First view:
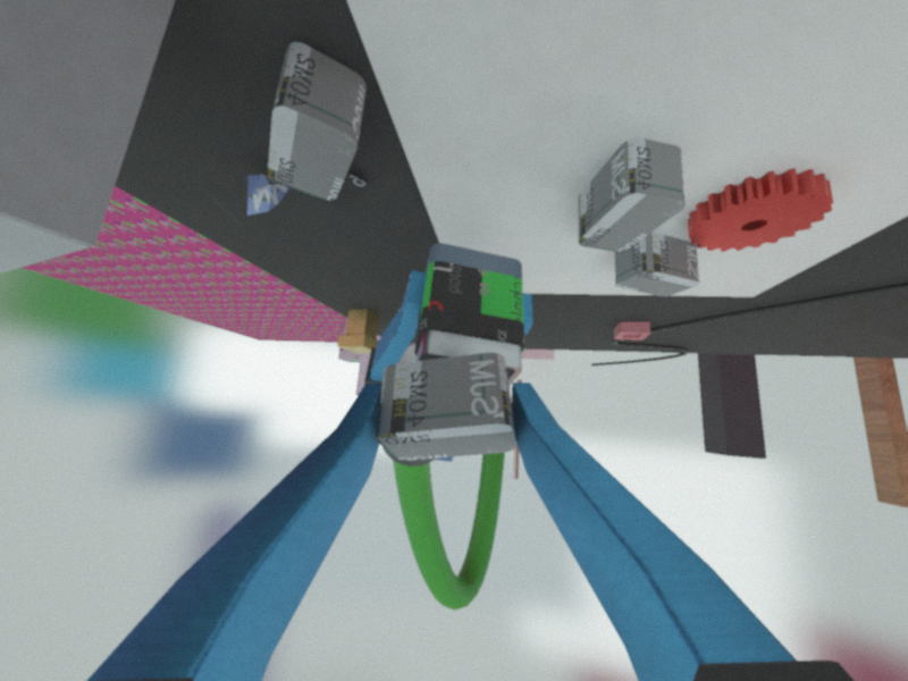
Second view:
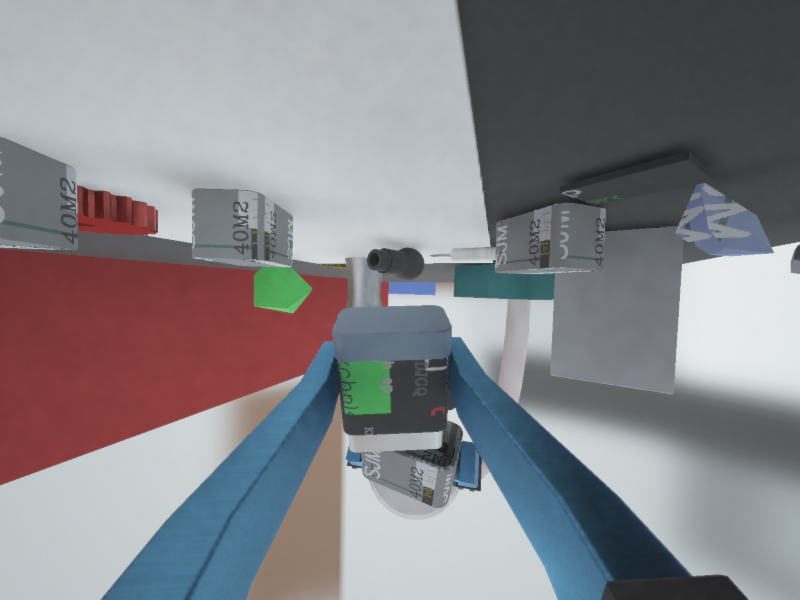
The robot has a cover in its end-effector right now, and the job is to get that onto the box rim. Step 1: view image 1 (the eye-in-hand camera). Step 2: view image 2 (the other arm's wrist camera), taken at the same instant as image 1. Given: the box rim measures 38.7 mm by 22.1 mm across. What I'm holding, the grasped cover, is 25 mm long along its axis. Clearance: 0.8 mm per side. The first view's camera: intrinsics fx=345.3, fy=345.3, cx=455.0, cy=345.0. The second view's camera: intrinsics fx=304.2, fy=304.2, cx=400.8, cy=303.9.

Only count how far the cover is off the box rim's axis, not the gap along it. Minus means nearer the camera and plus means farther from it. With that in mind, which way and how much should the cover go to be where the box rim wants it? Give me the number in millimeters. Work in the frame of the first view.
+5 mm
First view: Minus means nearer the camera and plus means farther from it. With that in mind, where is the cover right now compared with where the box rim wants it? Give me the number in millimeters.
-5 mm
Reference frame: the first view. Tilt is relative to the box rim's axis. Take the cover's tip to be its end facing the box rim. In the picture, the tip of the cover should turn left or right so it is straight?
right
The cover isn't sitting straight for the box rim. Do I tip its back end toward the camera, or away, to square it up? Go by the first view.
Away
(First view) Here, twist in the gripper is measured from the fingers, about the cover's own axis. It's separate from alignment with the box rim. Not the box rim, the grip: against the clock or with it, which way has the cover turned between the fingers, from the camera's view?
against
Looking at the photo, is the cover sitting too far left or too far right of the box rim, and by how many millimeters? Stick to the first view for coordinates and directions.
Too far left, 7 mm
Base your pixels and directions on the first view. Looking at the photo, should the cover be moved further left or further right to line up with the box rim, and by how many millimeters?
Further right, 7 mm
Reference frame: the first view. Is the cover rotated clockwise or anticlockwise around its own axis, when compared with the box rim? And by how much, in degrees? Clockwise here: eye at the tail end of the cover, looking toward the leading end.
23.8° anticlockwise
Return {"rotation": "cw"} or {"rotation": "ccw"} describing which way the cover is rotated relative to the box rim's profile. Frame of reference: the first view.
{"rotation": "ccw"}
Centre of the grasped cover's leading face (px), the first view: (448, 377)
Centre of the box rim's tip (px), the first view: (466, 373)
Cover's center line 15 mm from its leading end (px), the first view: (448, 415)
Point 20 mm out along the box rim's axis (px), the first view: (464, 423)
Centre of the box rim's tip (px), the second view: (395, 430)
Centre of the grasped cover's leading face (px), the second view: (412, 431)
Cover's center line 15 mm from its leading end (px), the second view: (410, 453)
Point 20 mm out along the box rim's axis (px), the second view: (396, 464)
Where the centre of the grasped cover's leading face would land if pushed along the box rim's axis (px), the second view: (412, 423)
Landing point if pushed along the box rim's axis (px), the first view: (449, 366)
